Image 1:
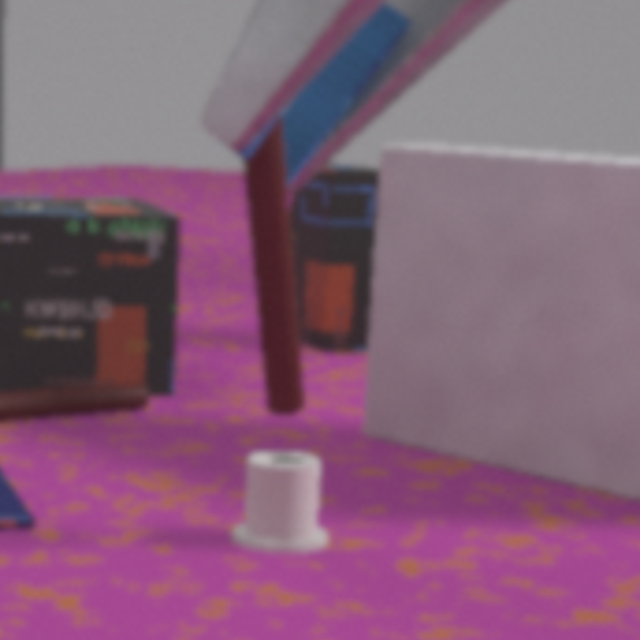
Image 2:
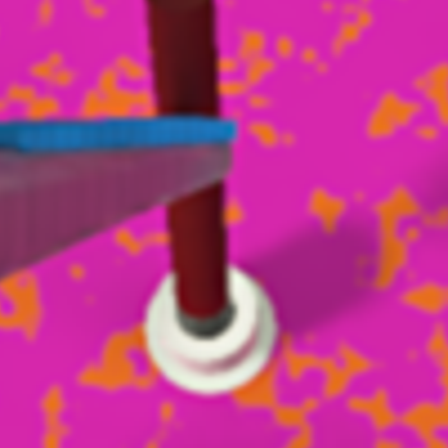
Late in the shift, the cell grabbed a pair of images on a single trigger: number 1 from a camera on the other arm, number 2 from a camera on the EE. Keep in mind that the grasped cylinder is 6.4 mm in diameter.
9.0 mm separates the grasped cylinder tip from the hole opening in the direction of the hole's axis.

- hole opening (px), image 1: (284, 459)
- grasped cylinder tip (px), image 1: (286, 406)
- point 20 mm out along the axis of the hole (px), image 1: (290, 339)
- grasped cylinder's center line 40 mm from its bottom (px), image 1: (265, 174)
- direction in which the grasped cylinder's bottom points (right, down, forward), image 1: [0.11, 0.83, 0.55]
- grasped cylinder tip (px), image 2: (202, 295)
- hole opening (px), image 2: (205, 310)
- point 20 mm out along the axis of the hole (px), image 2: (195, 276)
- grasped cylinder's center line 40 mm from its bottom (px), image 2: (185, 78)
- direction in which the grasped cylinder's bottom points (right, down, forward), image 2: [0.03, 0.68, 0.73]
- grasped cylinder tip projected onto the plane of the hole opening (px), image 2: (206, 309)
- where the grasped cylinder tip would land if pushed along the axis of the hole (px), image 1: (283, 459)
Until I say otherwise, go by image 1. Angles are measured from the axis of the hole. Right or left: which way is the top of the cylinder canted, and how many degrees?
Left, 7 degrees
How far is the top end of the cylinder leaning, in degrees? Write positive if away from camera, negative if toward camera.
-19°
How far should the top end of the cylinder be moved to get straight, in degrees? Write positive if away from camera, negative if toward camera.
+19°
